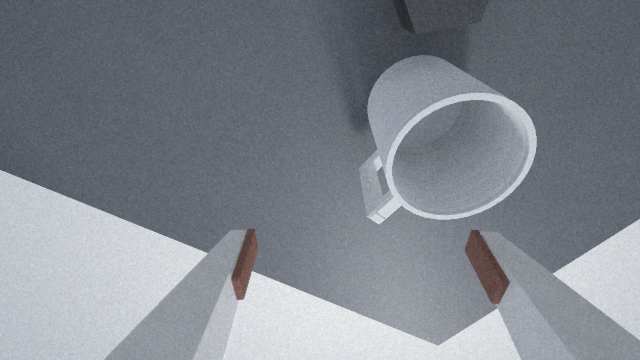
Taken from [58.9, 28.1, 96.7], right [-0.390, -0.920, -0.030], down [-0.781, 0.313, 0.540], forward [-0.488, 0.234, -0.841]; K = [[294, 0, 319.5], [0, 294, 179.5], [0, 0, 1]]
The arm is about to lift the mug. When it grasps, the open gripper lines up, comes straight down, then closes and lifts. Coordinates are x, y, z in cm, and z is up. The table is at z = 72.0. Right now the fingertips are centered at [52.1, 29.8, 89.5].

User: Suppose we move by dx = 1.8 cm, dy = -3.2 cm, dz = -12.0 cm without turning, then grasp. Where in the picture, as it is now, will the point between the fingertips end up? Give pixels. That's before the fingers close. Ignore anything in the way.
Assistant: [384, 68]

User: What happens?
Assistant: A finger hits the mug on the way in.

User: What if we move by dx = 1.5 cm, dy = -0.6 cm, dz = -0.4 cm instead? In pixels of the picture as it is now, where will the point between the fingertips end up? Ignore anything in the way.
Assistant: [362, 191]

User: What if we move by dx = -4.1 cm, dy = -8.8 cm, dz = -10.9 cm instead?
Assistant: [498, 124]
